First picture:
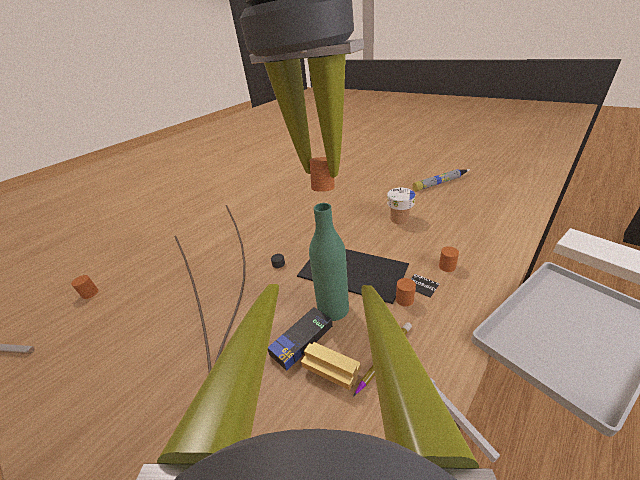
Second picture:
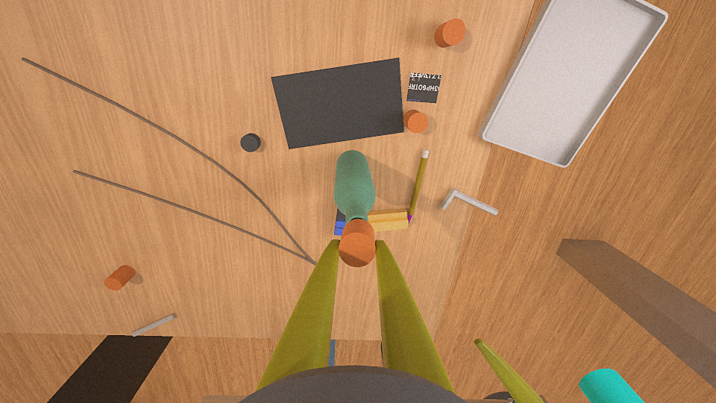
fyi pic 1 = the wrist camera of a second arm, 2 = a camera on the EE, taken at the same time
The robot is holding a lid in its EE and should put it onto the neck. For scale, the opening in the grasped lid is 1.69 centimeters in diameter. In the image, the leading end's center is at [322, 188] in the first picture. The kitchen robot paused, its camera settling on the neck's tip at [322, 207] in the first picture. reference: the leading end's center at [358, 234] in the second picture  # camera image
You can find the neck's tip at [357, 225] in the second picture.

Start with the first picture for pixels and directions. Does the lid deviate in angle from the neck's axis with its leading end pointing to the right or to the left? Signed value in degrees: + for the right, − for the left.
-3
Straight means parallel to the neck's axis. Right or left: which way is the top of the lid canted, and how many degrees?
Right, 3 degrees
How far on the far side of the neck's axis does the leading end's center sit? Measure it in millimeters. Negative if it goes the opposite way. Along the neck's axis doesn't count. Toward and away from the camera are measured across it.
3
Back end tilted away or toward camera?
away
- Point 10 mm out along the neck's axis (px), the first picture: [321, 197]
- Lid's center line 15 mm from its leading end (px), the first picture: [322, 171]
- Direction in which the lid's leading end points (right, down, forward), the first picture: [0.04, 0.91, 0.41]
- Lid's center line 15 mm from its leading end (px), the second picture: [357, 242]
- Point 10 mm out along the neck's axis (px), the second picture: [358, 233]
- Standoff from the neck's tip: 17 mm
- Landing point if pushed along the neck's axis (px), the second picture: [357, 221]
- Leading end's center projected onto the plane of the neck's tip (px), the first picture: [324, 205]
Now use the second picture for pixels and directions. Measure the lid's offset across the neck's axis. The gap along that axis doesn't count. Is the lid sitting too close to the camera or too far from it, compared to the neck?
Too close
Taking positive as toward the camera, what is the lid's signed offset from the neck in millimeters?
+4 mm
